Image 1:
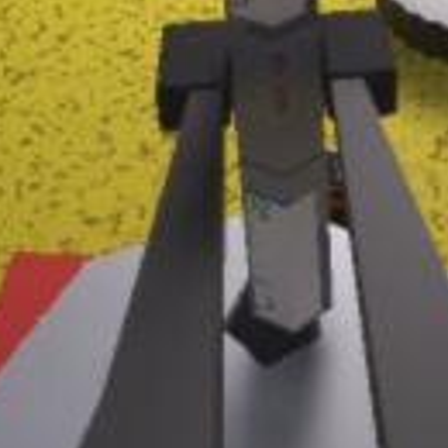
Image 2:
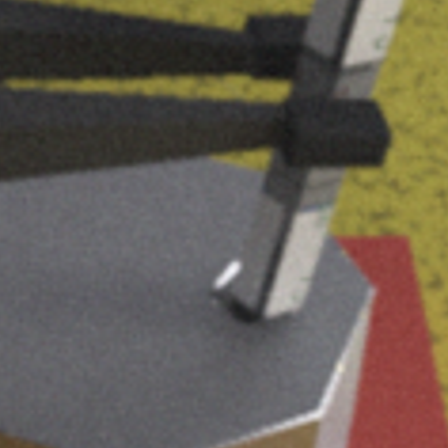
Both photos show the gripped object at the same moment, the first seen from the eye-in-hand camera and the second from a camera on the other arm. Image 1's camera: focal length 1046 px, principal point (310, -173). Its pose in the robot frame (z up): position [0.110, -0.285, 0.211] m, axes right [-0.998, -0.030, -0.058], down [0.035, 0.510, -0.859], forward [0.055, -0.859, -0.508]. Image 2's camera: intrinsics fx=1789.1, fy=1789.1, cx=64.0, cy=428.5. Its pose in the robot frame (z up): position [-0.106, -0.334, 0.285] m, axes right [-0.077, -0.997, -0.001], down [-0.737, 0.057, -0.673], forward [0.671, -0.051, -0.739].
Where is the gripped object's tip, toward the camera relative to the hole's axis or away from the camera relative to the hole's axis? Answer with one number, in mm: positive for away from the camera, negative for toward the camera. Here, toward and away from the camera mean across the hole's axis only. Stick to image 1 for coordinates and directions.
0.9

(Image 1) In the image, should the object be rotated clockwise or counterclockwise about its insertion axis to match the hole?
clockwise

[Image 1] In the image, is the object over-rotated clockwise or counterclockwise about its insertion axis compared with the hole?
counterclockwise

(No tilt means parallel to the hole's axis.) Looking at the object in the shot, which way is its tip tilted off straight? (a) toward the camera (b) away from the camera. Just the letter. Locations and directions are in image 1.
a

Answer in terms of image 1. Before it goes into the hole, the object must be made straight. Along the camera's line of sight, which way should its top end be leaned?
Toward the camera
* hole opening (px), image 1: (273, 317)
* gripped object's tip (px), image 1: (291, 299)
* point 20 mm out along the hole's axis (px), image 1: (262, 232)
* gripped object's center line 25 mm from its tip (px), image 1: (283, 172)
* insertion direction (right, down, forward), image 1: [0.06, 0.86, 0.51]
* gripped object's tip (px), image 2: (265, 294)
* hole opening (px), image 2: (254, 293)
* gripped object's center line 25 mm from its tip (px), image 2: (298, 187)
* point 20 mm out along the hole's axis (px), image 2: (263, 208)
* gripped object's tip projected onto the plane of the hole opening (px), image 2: (264, 304)
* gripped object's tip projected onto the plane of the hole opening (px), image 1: (292, 309)
